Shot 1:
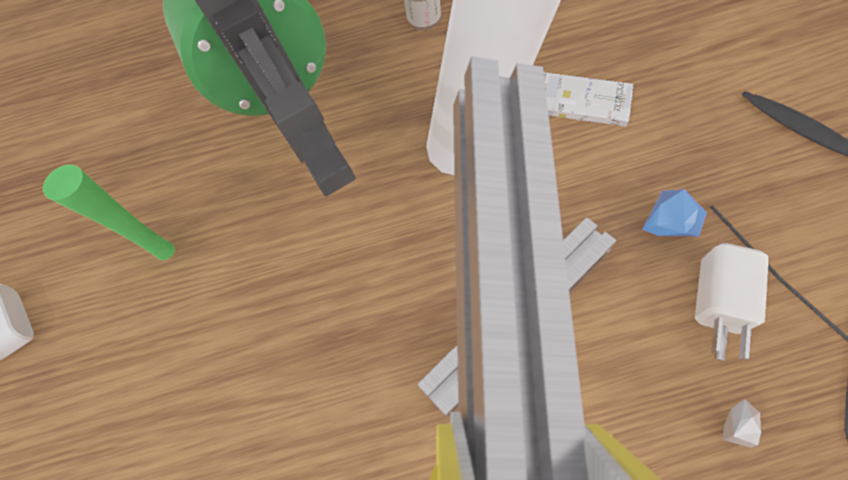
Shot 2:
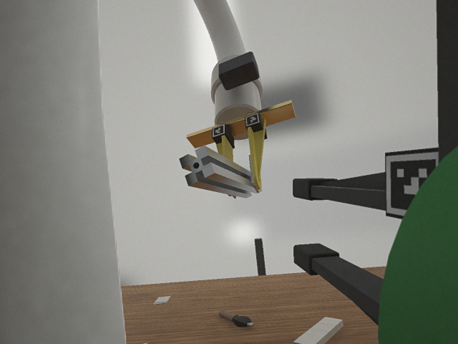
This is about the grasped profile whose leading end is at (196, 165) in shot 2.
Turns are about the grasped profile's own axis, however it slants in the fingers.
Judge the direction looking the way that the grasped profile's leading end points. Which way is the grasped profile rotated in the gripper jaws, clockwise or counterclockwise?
clockwise
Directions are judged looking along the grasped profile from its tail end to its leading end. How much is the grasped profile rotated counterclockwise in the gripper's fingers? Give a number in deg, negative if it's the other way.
-11
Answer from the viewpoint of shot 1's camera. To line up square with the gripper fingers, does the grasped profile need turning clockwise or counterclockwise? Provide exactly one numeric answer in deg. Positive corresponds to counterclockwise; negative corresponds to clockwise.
11
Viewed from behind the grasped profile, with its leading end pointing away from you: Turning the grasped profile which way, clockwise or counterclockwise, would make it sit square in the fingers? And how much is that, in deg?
counterclockwise, 11°
